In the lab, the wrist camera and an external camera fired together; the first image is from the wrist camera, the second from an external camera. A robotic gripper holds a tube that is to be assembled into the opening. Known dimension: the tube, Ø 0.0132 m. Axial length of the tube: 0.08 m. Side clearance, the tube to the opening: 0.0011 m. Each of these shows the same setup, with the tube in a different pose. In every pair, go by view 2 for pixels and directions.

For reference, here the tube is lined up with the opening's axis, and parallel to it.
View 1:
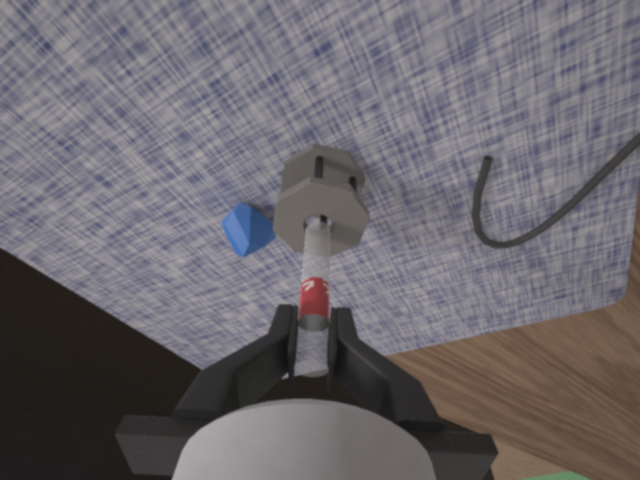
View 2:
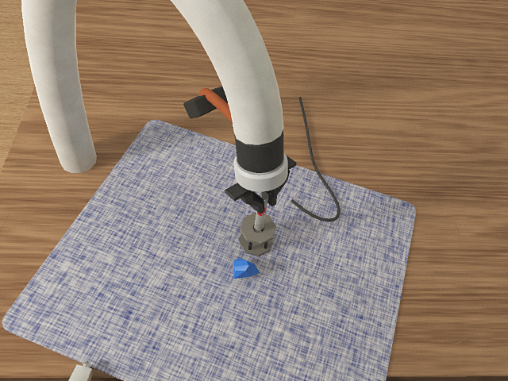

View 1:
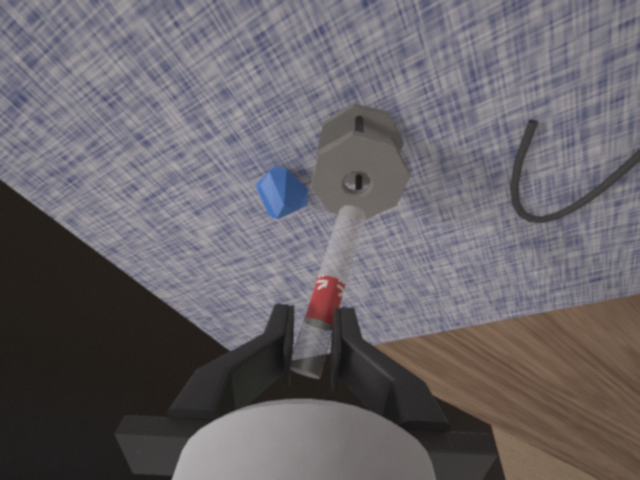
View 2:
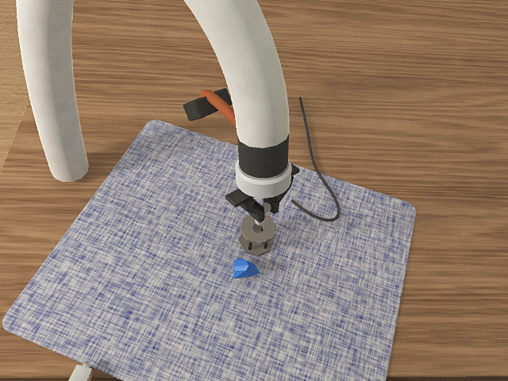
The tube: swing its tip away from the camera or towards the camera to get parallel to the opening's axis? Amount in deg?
Towards, 20°
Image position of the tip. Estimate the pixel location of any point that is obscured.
(259, 221)
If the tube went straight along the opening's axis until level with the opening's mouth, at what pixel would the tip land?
(258, 229)

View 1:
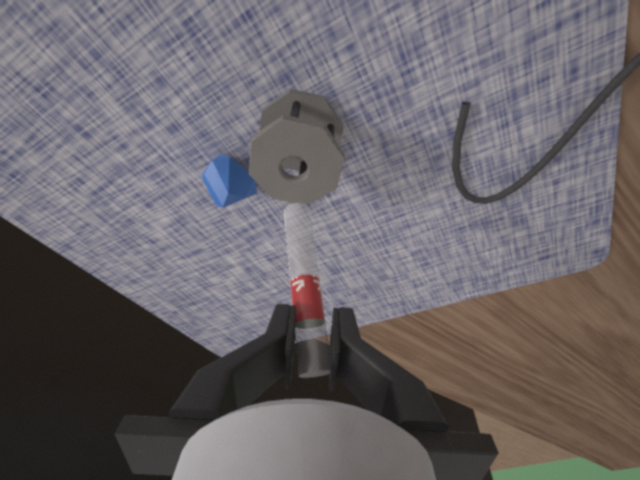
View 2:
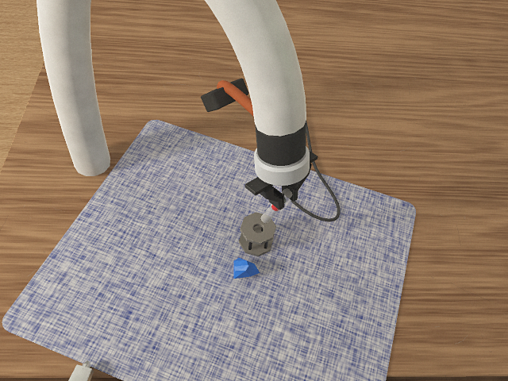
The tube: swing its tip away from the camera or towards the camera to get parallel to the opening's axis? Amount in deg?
Towards, 3°
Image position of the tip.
(264, 219)
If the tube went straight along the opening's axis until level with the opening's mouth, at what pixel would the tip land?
(262, 229)
